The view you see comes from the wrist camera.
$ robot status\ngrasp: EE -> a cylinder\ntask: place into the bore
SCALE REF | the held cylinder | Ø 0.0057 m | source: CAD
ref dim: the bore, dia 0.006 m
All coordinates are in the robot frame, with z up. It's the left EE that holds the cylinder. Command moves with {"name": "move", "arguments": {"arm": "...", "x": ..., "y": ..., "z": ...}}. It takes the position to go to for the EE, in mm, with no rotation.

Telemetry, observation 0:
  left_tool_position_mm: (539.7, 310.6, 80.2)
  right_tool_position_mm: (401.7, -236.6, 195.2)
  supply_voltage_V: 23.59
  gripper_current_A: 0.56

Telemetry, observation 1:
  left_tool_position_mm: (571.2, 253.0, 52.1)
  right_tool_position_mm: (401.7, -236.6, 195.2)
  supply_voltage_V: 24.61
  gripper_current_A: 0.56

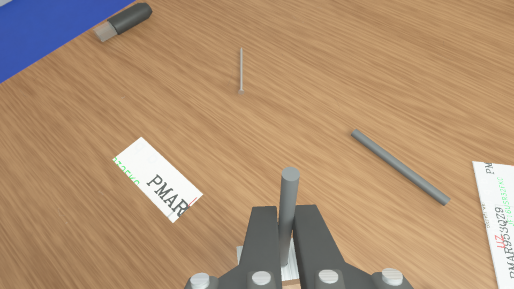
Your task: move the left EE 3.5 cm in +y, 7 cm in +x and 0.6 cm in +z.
{"name": "move", "arguments": {"arm": "left", "x": 641.2, "y": 288.0, "z": 58.1}}
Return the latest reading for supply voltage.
24.61 V
